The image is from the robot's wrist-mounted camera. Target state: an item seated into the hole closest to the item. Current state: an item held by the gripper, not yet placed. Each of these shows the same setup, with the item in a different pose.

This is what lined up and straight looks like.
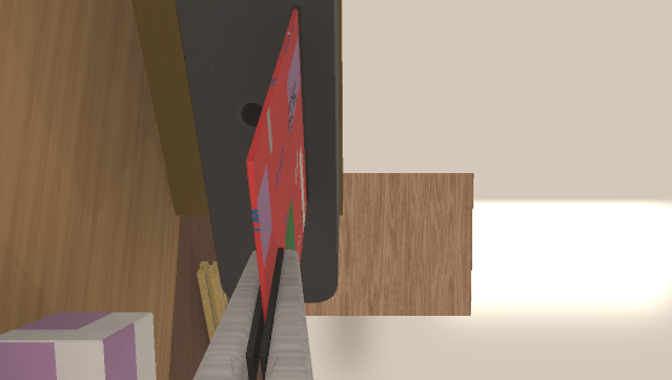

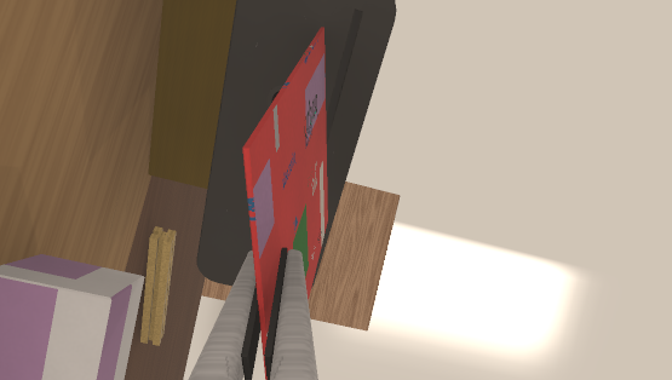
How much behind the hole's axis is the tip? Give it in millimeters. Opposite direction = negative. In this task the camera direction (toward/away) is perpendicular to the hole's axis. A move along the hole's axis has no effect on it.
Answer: 4.3

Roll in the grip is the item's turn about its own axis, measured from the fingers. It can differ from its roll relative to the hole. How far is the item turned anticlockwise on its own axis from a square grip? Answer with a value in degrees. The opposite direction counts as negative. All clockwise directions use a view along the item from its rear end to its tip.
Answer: 0

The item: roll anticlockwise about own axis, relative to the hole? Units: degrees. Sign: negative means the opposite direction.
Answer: 16

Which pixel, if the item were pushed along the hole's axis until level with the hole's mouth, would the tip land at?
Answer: [325, 129]

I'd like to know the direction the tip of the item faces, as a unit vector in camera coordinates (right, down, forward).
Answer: [0.08, -0.55, 0.83]

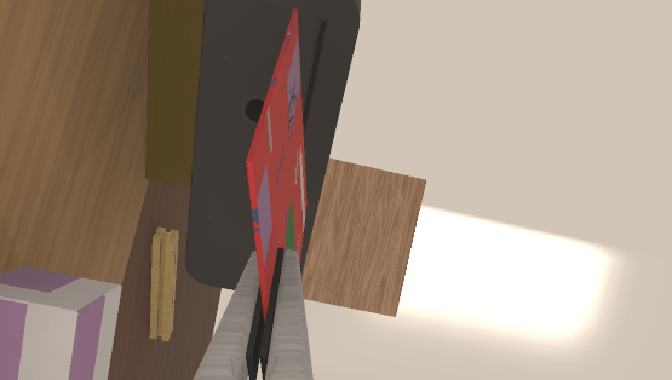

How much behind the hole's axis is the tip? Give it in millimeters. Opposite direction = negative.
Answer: -3.0

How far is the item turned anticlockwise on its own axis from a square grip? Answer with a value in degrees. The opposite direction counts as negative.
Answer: 0

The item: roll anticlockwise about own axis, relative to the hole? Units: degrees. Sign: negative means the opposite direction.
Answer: 13

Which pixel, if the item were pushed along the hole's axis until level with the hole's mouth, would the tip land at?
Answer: [302, 110]

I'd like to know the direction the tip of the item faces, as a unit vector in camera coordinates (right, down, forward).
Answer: [0.00, -0.61, 0.79]

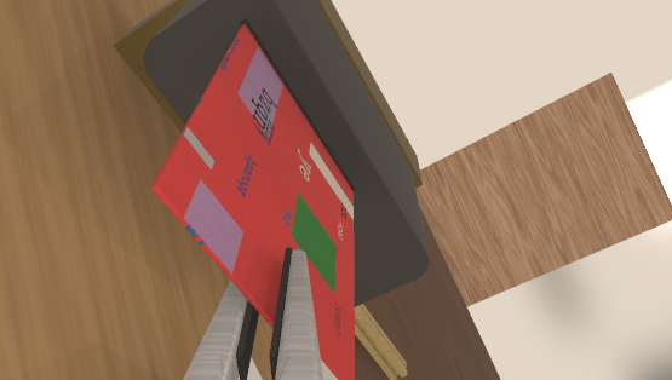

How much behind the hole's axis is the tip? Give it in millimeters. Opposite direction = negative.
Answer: 0.3

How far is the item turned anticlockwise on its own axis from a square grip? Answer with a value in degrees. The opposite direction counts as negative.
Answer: 30

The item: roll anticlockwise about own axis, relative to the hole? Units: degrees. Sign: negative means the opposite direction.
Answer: 0

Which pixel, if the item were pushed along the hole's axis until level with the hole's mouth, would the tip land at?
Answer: [302, 115]

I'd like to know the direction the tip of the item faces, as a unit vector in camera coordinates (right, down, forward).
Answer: [0.00, -0.61, 0.79]
